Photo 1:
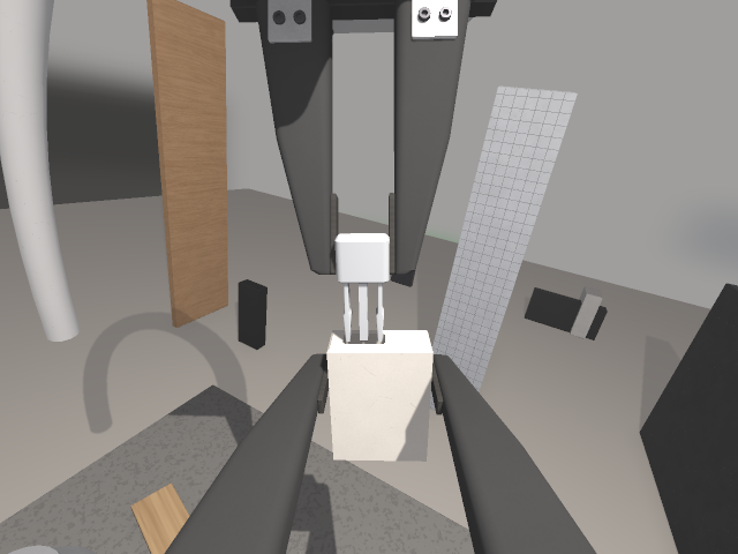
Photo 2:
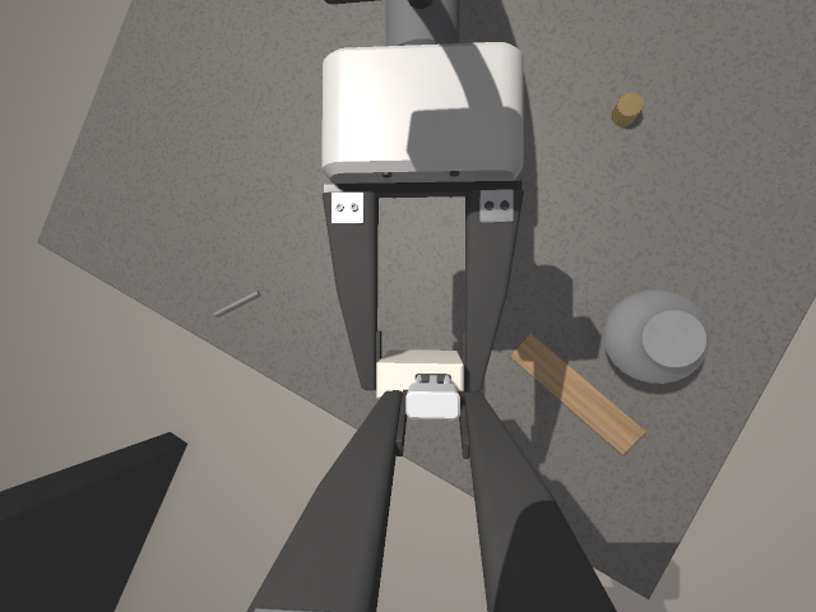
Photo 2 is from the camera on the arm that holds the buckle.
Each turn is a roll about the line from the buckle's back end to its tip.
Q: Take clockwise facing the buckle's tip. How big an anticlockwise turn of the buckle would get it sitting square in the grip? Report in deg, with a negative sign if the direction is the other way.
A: 0
